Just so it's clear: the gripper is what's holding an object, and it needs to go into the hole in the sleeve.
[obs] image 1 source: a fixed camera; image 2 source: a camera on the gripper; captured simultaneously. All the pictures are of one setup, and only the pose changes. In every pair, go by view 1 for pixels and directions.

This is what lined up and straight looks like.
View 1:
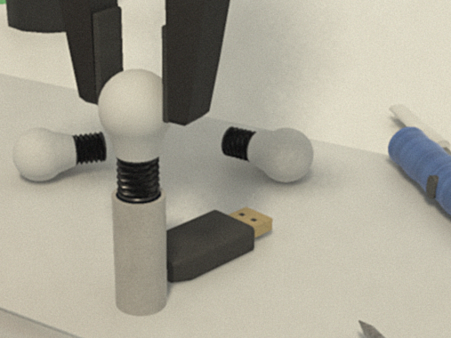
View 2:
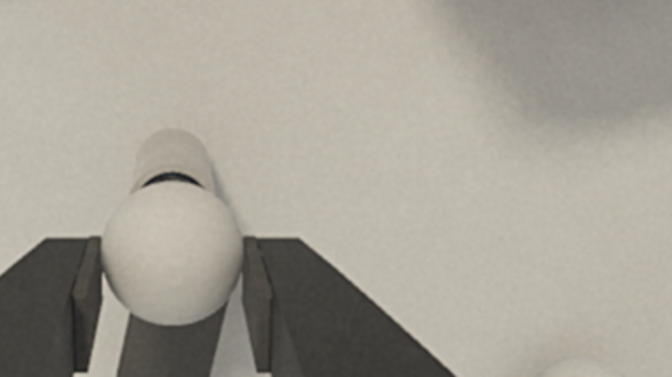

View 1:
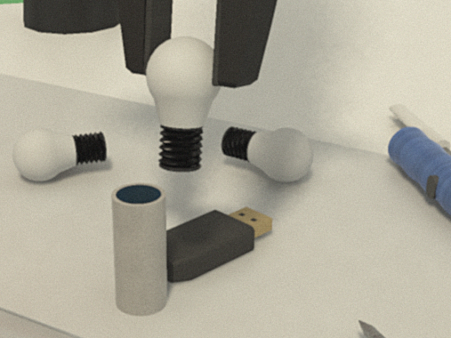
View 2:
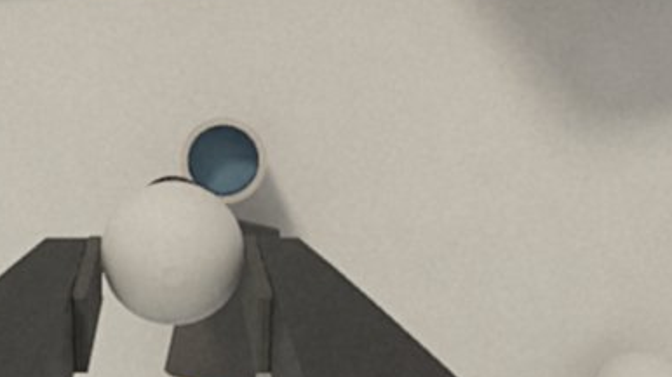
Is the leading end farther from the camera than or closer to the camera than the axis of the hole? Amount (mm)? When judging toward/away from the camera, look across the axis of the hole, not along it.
farther, 1.3 mm
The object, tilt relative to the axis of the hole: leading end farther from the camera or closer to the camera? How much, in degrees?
closer, 9.3°
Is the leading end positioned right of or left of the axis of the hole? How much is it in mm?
right, 11.3 mm
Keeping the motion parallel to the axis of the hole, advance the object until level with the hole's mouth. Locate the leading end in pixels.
[179, 191]
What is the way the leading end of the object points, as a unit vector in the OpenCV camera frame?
[-0.03, 0.95, 0.31]

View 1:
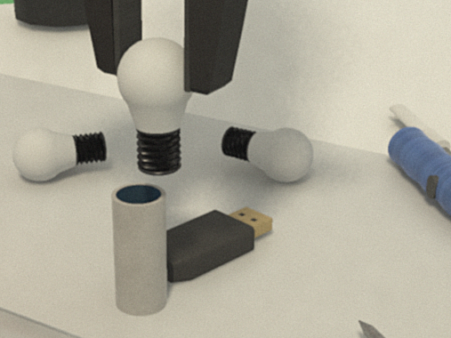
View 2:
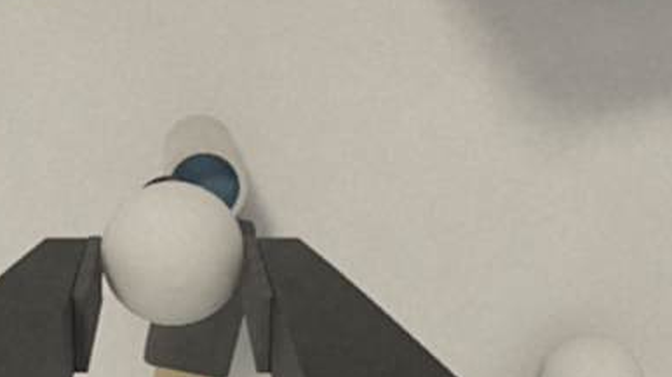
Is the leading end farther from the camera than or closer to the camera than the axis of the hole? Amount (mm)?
closer, 2.6 mm
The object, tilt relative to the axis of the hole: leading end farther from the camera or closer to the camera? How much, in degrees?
closer, 0.8°
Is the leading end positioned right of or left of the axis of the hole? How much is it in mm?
right, 5.8 mm
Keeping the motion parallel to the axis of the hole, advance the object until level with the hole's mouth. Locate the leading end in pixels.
[159, 197]
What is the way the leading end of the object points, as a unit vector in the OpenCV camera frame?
[0.04, 0.90, 0.44]
